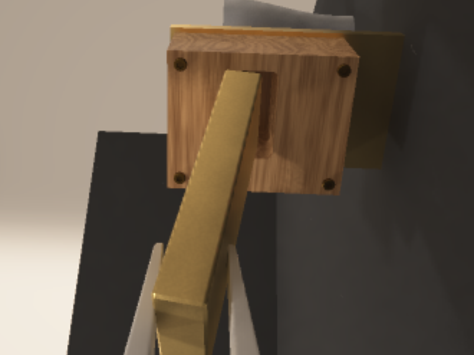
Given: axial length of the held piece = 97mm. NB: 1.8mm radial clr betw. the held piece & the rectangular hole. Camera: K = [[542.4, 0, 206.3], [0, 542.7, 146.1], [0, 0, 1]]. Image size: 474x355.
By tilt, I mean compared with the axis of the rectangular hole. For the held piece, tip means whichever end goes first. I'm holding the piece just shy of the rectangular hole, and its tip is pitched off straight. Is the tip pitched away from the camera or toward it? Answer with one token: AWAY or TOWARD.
TOWARD
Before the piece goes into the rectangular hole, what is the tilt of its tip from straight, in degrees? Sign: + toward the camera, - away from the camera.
+17°
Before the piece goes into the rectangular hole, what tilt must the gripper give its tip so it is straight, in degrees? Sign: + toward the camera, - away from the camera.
-17°
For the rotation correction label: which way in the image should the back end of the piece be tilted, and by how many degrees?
Right, 12°
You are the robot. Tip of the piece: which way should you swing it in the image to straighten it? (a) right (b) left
b
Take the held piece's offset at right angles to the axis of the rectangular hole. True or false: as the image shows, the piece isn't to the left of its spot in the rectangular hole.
False
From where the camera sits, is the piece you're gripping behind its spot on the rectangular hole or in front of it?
In front
